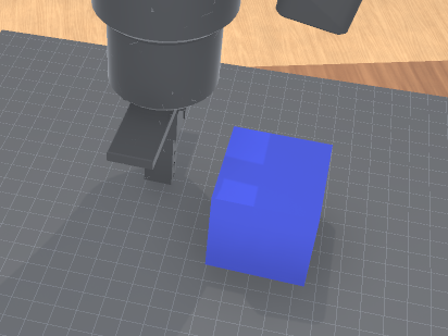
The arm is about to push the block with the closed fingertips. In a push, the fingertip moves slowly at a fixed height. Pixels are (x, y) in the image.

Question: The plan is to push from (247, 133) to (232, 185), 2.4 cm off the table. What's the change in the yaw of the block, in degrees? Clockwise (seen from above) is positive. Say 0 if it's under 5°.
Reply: -19

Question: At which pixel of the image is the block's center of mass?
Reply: (268, 205)
